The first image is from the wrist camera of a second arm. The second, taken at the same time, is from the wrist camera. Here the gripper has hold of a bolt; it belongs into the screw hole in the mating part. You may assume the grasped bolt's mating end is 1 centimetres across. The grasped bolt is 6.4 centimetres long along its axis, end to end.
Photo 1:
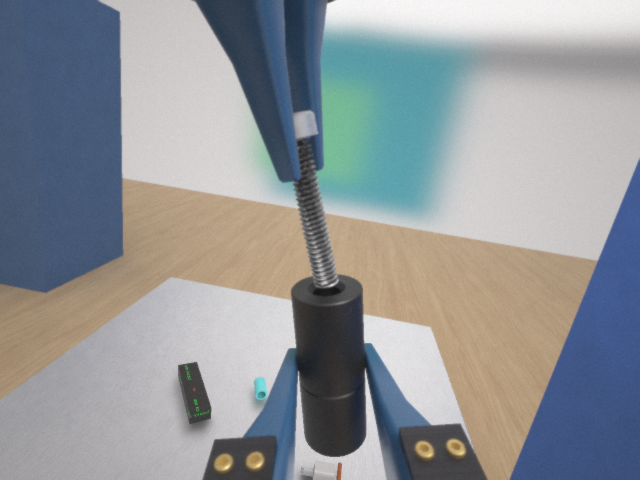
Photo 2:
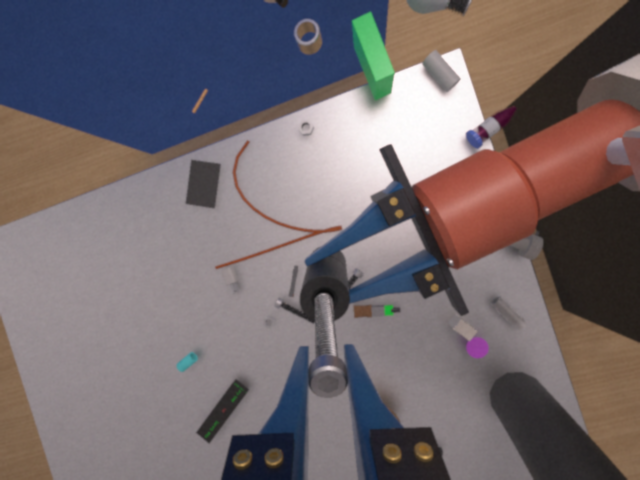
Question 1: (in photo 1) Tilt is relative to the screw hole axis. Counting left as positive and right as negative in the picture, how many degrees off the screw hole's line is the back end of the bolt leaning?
7.7°
